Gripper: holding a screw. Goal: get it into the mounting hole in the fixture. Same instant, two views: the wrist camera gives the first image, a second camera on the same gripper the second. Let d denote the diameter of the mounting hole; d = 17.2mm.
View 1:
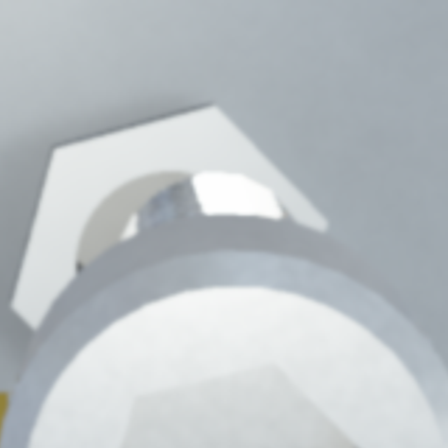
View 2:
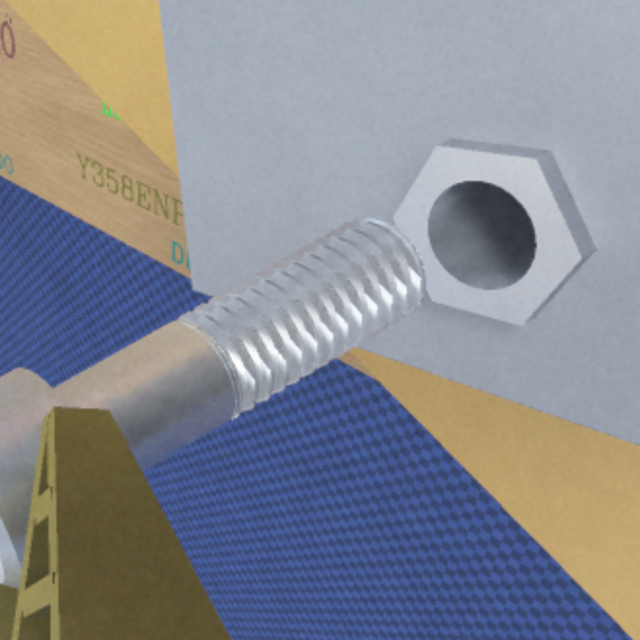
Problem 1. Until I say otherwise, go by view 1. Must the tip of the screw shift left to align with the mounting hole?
yes

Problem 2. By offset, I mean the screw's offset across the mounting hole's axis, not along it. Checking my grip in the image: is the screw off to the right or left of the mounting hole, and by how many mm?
Right, 1.6 mm

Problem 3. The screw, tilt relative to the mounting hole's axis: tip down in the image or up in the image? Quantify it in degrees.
0°

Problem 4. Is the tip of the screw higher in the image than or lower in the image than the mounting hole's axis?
higher
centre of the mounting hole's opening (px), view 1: [169, 264]
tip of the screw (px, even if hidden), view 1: [212, 266]
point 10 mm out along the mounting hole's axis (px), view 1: [180, 283]
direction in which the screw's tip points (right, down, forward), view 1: [0.10, -0.22, 0.97]
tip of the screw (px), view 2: [382, 265]
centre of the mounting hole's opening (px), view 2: [479, 236]
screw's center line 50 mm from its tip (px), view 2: [92, 433]
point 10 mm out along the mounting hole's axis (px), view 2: [432, 263]
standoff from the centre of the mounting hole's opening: 19.0 mm
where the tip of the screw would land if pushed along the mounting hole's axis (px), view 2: [474, 214]
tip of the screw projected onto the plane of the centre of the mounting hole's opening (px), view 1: [187, 231]

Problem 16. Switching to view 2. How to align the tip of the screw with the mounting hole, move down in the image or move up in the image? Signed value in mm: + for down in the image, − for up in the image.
3.2

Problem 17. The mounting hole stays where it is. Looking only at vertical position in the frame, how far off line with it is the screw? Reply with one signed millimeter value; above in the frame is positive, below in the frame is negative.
+3.2 mm
